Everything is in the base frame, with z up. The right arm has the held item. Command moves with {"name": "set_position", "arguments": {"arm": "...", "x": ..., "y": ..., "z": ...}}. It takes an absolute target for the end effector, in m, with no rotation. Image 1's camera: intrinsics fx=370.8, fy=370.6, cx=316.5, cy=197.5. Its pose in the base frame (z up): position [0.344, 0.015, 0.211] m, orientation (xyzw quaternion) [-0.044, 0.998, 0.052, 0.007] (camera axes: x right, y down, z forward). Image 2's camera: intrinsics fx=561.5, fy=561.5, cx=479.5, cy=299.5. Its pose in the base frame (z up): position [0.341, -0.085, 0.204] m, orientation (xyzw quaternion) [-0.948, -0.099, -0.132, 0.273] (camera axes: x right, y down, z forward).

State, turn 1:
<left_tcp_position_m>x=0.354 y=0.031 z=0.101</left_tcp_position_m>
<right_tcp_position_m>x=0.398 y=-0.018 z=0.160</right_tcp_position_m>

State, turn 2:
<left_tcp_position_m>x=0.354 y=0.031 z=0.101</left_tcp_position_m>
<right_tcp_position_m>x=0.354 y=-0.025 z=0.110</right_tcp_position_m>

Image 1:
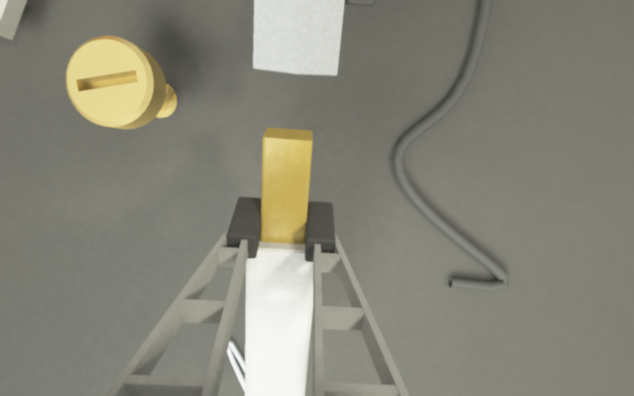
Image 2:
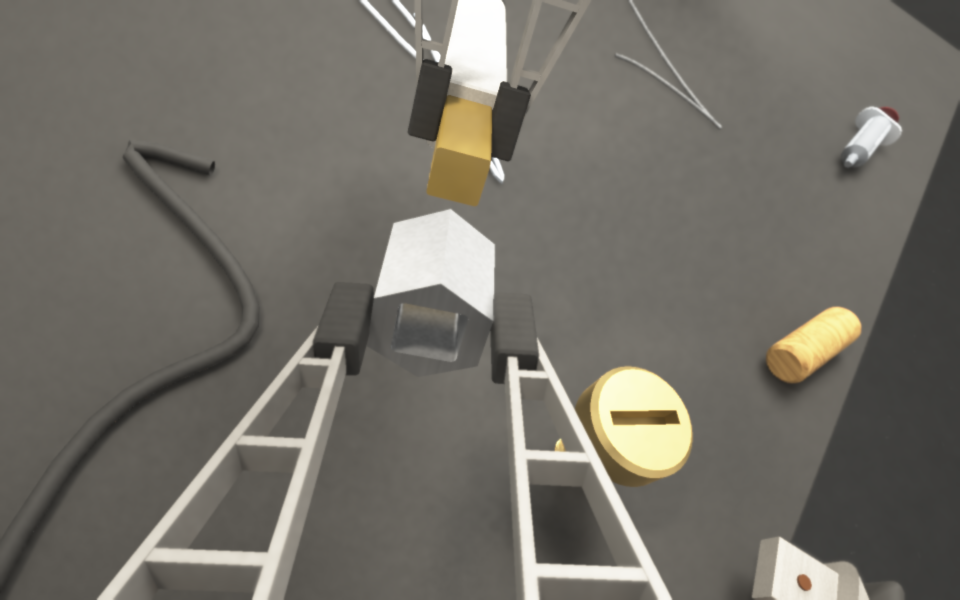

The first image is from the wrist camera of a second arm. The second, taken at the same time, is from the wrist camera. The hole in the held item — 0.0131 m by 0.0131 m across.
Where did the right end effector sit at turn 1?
x=0.398 y=-0.018 z=0.160

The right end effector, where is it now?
x=0.354 y=-0.025 z=0.110

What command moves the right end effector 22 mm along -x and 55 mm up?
{"name": "set_position", "arguments": {"arm": "right", "x": 0.332, "y": -0.025, "z": 0.165}}

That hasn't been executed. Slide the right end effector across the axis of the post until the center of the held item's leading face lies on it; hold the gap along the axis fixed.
{"name": "set_position", "arguments": {"arm": "right", "x": 0.354, "y": -0.022, "z": 0.121}}
